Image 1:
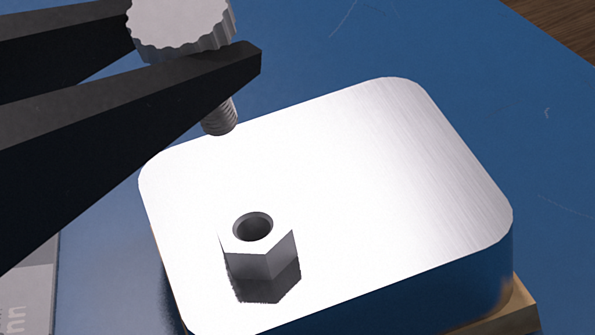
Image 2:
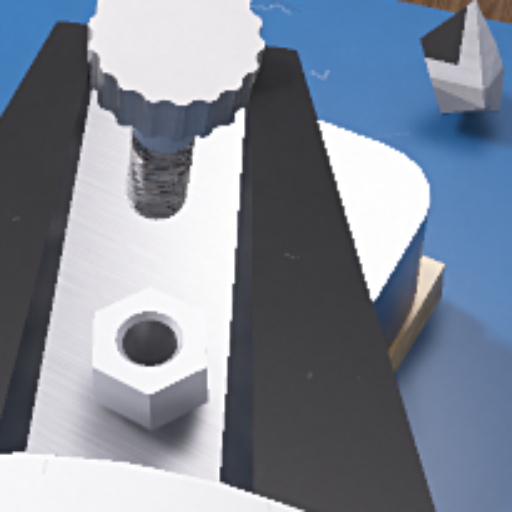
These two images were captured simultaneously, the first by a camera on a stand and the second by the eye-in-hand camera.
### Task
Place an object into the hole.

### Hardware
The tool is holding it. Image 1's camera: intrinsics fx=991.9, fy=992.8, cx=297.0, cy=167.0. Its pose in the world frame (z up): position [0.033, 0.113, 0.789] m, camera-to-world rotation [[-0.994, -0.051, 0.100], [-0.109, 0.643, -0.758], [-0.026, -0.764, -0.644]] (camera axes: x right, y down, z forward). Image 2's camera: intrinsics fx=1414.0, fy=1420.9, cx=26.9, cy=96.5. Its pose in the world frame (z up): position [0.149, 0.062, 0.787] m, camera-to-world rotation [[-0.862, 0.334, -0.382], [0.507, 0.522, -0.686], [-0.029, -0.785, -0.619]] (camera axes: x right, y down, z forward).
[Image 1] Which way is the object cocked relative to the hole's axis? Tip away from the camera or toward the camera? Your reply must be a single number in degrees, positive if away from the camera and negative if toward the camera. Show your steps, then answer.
If it were straight, the object would be seen about 52° from end-on
It's seen about 41° from end-on
Its tail end leans 52 - 41 = 11° toward the camera, so its tip points away from the camera
Answer: 11
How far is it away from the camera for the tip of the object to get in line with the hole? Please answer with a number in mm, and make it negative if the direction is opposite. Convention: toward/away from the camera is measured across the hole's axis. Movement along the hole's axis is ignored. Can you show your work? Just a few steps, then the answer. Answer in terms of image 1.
Image 1: tip at (220, 122), hole at (252, 226)
Image 2: tip at (156, 195), hole at (149, 339)
Let g be the gap along the axis, d the offset away from image 1's camera, and s the offset to the right in image 1
s ≈ -1.1 mm
In image 1 it looks 22.6 mm out along the axis: 0.71 g + 0.7 d = 22.6
In image 2 it looks 2.2 mm across the axis (right is positive): -0.76 d + 0.65 s = 2.2
Solving: g = 35.6 mm, d = -3.8 mm
Answer: 3.8
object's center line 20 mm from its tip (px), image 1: (195, 58)
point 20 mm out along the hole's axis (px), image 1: (236, 164)
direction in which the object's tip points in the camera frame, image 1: [0.18, 0.58, 0.80]
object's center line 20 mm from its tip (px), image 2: (167, 104)
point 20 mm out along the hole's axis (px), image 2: (143, 253)
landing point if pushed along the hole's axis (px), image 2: (165, 356)
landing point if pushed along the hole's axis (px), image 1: (251, 238)
